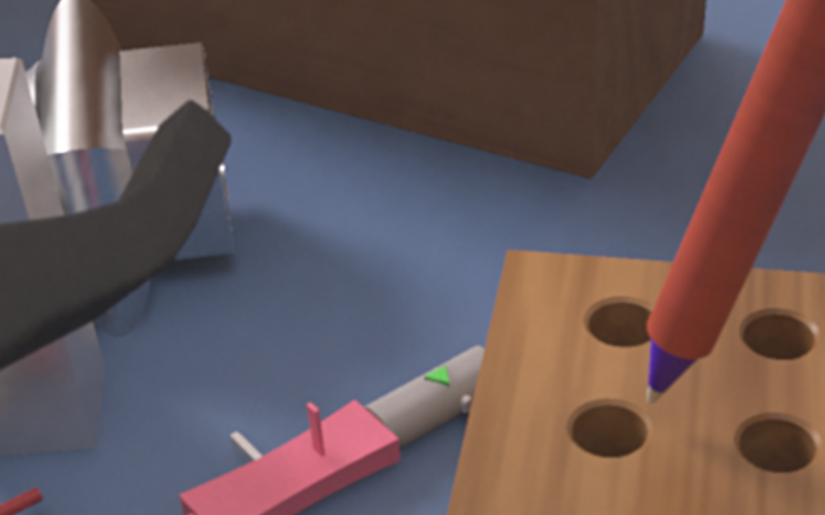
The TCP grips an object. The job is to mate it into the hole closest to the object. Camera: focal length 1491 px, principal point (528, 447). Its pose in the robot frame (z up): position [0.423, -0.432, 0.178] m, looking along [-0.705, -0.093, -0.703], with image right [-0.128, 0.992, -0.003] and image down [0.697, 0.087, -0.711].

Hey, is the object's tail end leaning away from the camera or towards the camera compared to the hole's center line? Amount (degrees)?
Away, 2°
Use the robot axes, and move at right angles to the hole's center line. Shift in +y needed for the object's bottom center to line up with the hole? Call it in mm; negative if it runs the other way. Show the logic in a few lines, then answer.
Move right ≈ -5.5 mm, along [-0.04, 1.00, 0.00]
Move away from the camera ≈ -1.8 mm, along [-1.00, -0.04, 0.00]
y: -5.5 × 1.0 + -1.8 × -0.04 = -5.4 mm
=> -5.4
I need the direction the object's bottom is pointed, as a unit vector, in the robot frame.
[0.05, -0.27, -0.96]
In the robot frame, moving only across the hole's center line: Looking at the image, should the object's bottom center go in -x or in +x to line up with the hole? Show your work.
Move right ≈ -5.5 mm, along [-0.04, 1.00, 0.00]
Move away from the camera ≈ -1.8 mm, along [-1.00, -0.04, 0.00]
x: -5.5 × -0.04 + -1.8 × -1.0 = 2.0 mm
=> +x
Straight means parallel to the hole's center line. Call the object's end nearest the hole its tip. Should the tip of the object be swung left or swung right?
It should be swung right.
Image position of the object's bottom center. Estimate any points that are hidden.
(650, 402)
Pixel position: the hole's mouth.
(609, 427)
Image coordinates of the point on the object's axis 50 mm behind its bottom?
(787, 99)
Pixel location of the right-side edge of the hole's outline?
(648, 429)
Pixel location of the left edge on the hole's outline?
(571, 425)
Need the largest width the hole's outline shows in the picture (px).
77 px
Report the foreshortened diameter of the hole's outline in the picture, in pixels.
53 px
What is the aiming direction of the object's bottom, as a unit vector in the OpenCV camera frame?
[-0.27, 0.69, 0.67]
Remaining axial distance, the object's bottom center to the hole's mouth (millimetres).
3.7 mm
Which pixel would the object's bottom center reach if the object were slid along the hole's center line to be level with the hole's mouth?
(649, 421)
